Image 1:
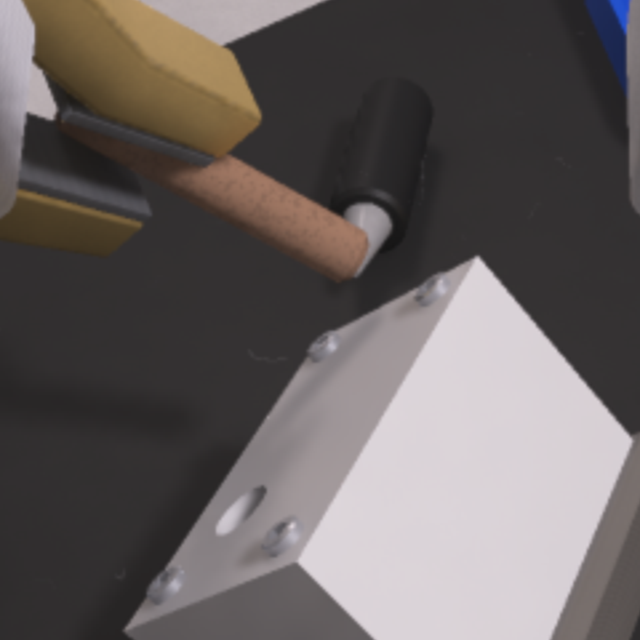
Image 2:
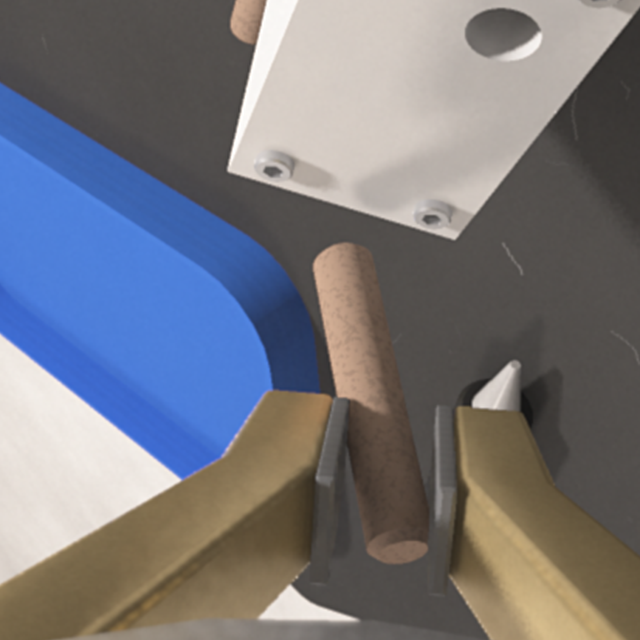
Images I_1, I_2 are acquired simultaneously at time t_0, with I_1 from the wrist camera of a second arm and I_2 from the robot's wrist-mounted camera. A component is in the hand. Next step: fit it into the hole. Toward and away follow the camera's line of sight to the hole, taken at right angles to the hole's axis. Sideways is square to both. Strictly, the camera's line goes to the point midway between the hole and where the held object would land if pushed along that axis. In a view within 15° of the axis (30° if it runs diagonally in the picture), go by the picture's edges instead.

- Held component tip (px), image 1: [358, 260]
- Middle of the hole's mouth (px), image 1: [241, 510]
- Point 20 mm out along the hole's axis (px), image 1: [132, 400]
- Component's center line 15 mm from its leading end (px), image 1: [266, 210]
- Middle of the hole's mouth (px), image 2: [502, 35]
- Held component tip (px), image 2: [341, 256]
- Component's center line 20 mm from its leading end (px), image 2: [366, 374]
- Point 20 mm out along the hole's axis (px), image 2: [485, 180]
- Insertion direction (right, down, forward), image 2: [0.15, -0.88, 0.44]
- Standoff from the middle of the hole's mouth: 7.4 mm
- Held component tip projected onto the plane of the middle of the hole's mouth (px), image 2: [349, 212]
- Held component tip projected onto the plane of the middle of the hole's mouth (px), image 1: [391, 298]
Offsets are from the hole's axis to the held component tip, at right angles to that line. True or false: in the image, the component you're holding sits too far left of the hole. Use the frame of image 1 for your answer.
False
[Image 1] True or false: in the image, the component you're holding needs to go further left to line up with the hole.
True
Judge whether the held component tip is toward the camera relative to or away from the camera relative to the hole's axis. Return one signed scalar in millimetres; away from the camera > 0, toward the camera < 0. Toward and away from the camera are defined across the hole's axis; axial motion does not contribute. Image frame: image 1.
26.7
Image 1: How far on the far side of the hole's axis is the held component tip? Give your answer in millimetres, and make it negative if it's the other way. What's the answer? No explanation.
26.7
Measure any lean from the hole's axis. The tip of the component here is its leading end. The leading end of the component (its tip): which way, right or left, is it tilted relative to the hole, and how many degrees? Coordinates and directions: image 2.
Left, 17°
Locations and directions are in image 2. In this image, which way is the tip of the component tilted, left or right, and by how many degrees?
Left, 17 degrees
